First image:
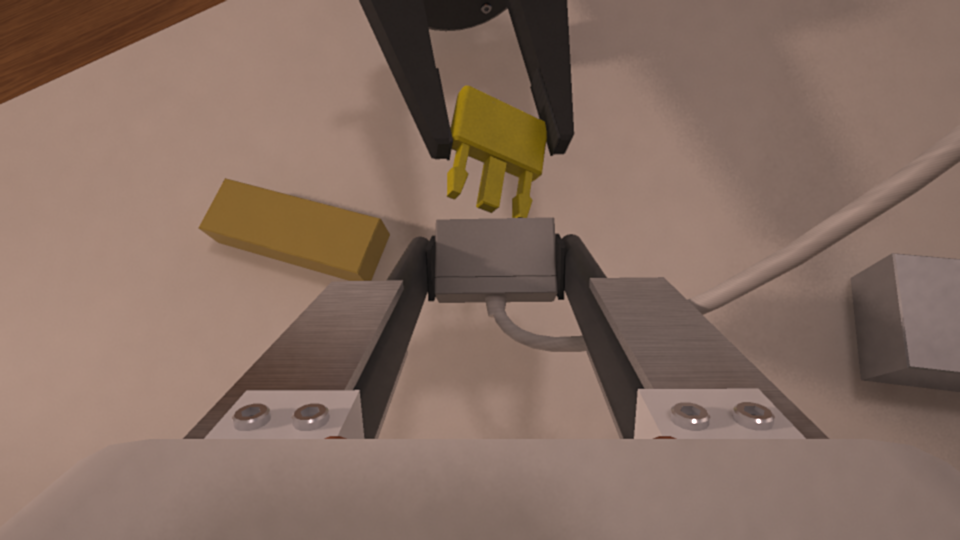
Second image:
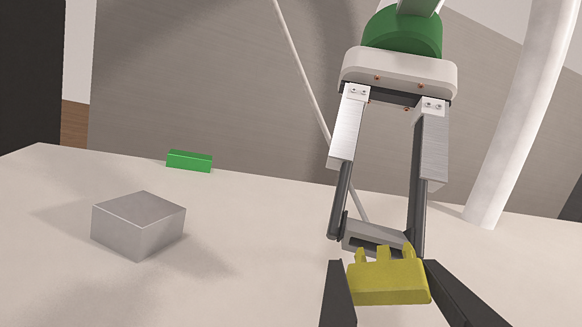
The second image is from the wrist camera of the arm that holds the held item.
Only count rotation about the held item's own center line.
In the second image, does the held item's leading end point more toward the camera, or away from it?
Away
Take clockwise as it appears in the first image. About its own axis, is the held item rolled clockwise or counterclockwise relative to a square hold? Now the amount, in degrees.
Clockwise, 16°
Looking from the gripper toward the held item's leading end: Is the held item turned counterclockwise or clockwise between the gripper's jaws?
Counterclockwise
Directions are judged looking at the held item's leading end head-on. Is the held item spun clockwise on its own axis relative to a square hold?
Yes
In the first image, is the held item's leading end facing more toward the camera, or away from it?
Toward
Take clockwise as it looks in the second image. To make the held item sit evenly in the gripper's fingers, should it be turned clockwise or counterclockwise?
Clockwise
